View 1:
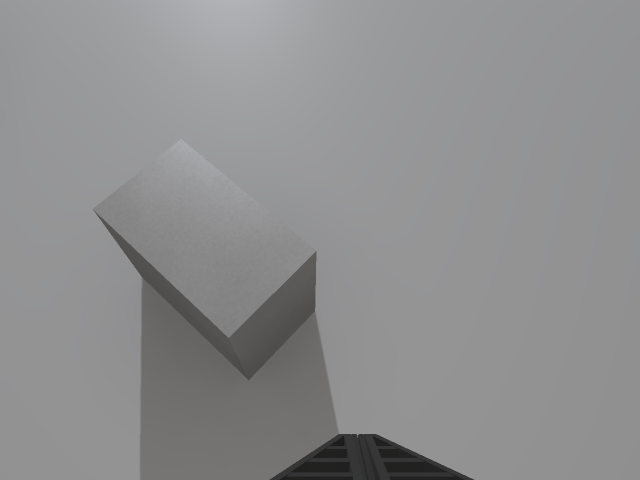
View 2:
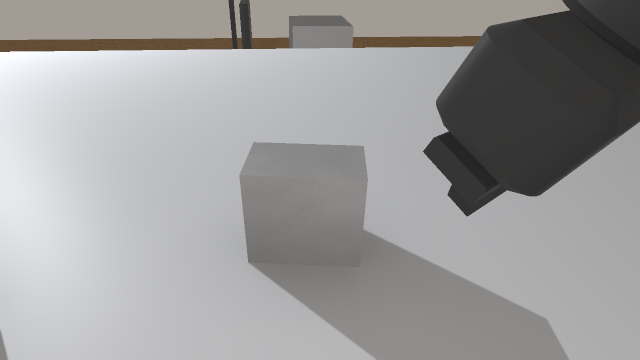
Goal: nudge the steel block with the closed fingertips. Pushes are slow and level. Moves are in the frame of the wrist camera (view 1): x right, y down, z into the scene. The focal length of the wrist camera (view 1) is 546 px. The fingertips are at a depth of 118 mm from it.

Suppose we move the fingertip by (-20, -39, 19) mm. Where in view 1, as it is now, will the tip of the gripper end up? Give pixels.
(270, 273)

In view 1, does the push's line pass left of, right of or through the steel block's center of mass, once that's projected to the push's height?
Right of it

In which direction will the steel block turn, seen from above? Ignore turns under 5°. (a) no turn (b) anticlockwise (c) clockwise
b
